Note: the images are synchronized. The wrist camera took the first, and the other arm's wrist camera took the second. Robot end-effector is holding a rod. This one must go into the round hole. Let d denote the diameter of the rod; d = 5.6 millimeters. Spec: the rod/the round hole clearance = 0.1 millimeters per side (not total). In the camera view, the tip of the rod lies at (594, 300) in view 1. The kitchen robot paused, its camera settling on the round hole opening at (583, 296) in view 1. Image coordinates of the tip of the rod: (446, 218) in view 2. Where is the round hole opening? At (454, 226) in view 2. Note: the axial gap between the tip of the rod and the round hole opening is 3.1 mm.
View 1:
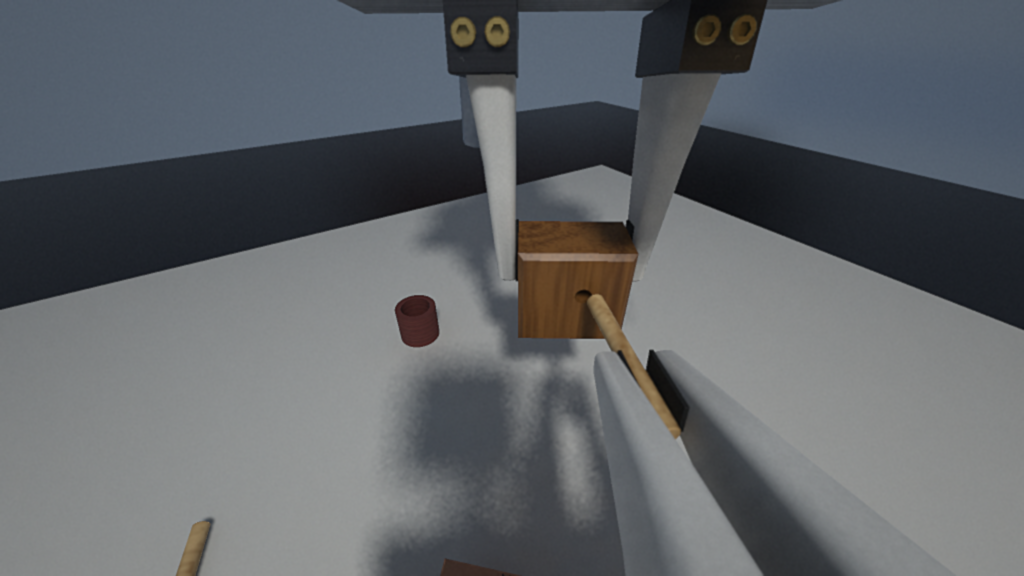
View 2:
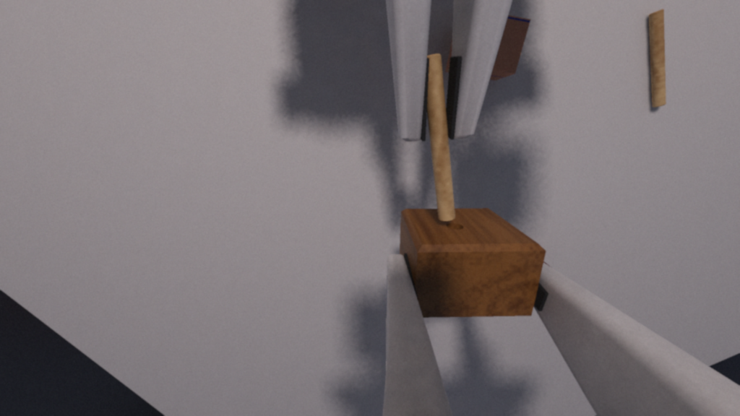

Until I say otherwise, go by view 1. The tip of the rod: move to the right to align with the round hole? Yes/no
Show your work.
Tip at (594, 300), round hole at (583, 296)
Gap along the axis ≈ 3.1 mm
Pushed straight in, it lands at (593, 294)
Its miss has a component of 10.1 px to the right
Scale that way ≈ 3.0 px/mm
Offset = 10.1 / 3.0 = 3.4 mm
Answer: no
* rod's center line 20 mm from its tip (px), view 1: (617, 342)
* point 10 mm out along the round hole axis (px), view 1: (587, 315)
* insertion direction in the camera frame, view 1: [0.03, -0.59, 0.81]
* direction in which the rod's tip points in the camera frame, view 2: [0.18, 0.93, 0.31]
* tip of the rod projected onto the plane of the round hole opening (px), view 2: (446, 227)
